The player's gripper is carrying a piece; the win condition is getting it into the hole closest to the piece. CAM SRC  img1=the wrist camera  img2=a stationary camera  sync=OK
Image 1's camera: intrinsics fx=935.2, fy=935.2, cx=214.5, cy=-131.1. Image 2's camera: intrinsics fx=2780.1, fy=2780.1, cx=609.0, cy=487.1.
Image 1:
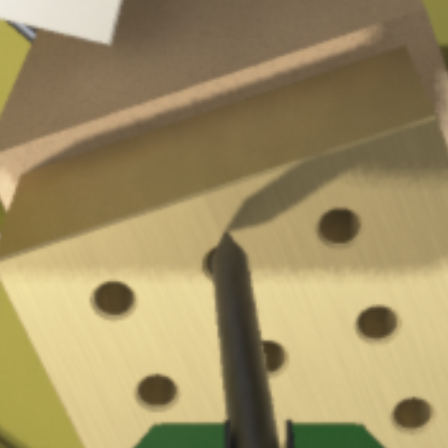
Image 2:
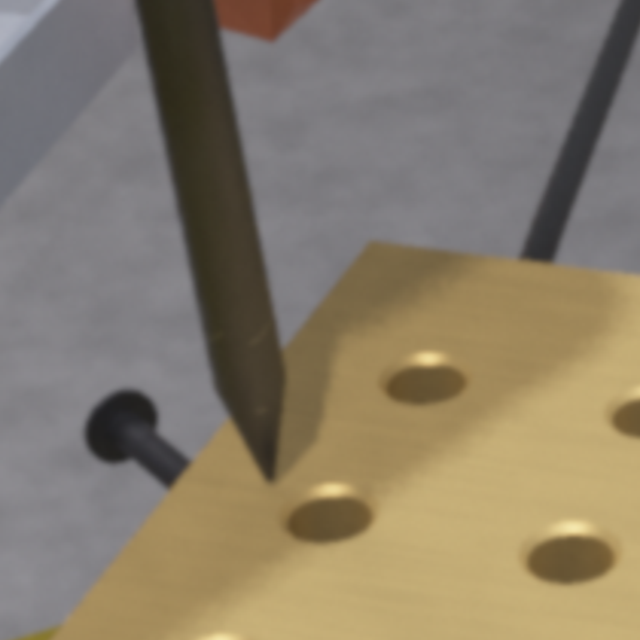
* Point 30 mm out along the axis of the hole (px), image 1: [228, 422]
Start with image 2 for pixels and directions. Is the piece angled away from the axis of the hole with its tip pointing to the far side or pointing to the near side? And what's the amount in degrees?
Near side, 8.1 degrees
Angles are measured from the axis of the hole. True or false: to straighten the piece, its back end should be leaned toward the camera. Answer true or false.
true
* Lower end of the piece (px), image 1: [225, 233]
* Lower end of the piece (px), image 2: [269, 479]
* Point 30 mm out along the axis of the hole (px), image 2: [281, 154]
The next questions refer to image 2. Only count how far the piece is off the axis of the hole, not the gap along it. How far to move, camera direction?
4.6 mm toward the camera.
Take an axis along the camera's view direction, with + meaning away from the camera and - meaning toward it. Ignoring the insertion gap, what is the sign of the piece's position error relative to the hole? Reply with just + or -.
+
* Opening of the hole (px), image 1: [225, 265]
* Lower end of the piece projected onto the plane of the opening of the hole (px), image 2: [270, 486]
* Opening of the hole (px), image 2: [329, 513]
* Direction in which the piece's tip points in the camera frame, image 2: [0.12, 0.88, 0.46]
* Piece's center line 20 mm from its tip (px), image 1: [235, 309]
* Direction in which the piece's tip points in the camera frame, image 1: [-0.06, -0.12, 0.99]
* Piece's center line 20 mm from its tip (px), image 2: [220, 233]
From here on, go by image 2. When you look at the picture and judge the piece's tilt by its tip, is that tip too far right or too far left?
The tip is too far right.
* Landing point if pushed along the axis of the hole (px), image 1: [225, 231]
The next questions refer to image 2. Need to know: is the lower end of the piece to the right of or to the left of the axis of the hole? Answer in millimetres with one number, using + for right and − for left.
-4.0
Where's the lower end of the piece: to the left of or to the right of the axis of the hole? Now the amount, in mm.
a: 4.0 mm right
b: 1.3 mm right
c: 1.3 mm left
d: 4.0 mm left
d
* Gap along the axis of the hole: 0.6 mm
